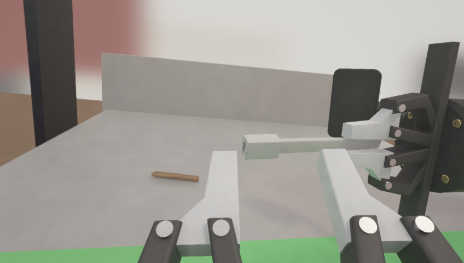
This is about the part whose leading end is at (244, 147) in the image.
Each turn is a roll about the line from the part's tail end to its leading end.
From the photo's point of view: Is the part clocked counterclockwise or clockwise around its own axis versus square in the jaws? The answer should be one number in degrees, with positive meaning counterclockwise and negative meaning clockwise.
-17
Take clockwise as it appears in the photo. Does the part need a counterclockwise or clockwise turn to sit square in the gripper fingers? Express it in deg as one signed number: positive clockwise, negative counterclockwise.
-17
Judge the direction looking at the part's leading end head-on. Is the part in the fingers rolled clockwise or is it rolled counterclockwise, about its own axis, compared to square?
Clockwise
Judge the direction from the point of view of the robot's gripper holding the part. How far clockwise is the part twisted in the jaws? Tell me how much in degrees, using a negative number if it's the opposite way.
-17
